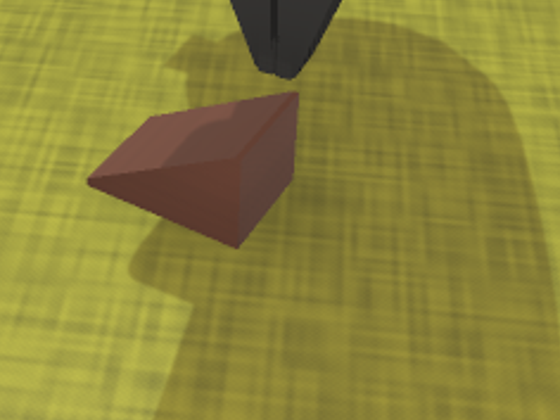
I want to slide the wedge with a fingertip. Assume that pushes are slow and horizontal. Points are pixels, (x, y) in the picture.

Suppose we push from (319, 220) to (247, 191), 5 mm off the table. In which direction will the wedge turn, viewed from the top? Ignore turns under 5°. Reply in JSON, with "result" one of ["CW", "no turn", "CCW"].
{"result": "no turn"}
